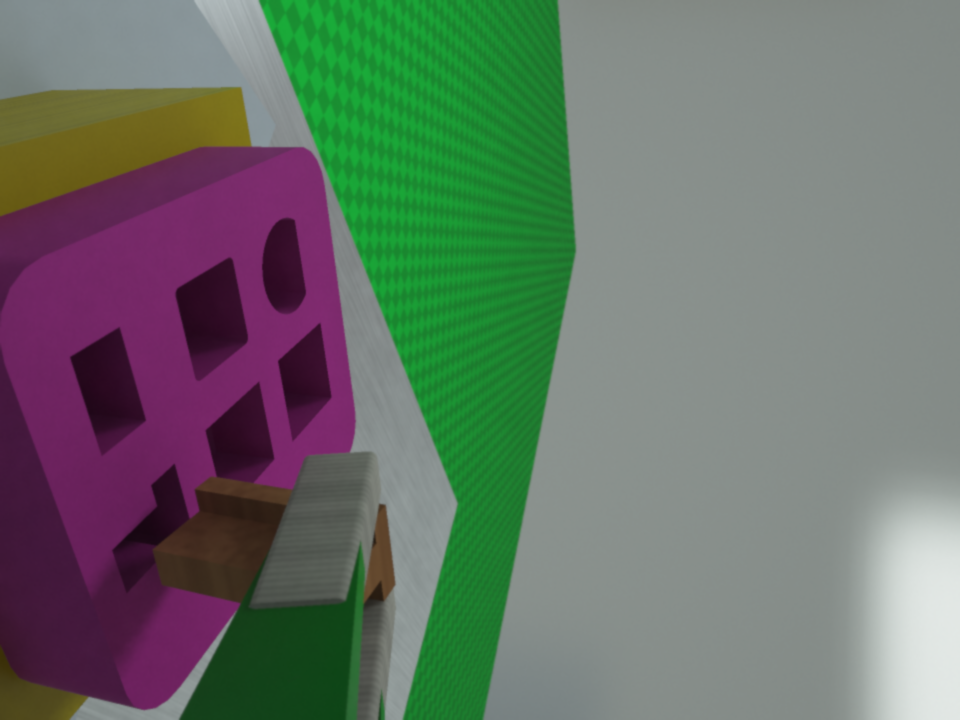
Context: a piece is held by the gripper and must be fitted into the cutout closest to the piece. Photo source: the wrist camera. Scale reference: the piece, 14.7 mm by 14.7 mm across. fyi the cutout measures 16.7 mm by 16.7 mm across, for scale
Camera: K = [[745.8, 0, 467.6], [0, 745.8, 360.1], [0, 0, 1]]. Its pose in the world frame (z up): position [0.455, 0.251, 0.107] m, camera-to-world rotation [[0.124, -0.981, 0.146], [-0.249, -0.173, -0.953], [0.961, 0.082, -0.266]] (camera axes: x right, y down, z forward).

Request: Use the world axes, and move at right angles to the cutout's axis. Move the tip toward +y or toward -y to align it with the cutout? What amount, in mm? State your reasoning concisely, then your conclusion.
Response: Move toward the bottom of the picture ≈ 0.4 mm, along [-0.99, 0.15, 0.00]
Move further from the camera ≈ -1.1 mm, along [-0.15, -0.99, 0.00]
y: 0.4 × 0.15 + -1.1 × -0.99 = 1.1 mm
Final answer: 1.1 mm +y
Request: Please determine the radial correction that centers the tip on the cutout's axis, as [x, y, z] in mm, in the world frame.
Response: [-0.2, 1.2, 0.0]
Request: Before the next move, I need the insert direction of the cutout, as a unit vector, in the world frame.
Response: [0.00, 0.00, -1.00]
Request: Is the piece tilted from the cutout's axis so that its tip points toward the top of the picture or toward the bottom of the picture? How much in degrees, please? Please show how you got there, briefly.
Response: Tip at (189, 539)
30 mm back along its center line: (356, 572)
If it were straight, that would be at (364, 568)
The difference has a component of 5.2 px toward the bottom of the picture
At about 7.12 px/mm, that's 5.2 / 7.12 = 0.7 mm
Its rear end leans asin(0.7 / 30) = 1° that way, so its tip points toward the top of the picture
Final answer: 1 deg up
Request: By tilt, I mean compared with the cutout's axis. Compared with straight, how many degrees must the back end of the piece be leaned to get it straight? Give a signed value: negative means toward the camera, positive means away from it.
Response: +5°
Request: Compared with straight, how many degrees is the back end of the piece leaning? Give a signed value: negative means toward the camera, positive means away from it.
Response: -5°
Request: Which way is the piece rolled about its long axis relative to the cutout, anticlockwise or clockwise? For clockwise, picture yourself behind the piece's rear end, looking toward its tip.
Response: Clockwise
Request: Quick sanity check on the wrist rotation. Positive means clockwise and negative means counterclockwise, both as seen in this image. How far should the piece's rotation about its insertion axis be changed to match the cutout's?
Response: -4°
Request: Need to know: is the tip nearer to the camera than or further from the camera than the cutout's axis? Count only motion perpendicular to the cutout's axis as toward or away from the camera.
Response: Further
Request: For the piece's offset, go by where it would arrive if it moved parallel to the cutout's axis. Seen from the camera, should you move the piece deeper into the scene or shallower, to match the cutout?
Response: Shallower
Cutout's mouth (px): (154, 536)
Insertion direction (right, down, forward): [-0.96, -0.08, 0.27]
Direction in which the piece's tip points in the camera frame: [-0.93, -0.08, 0.35]
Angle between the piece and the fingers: 68 deg
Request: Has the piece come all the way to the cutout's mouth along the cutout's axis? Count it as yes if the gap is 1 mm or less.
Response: No
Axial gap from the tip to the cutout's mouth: 5.7 mm
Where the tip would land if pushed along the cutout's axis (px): (159, 534)
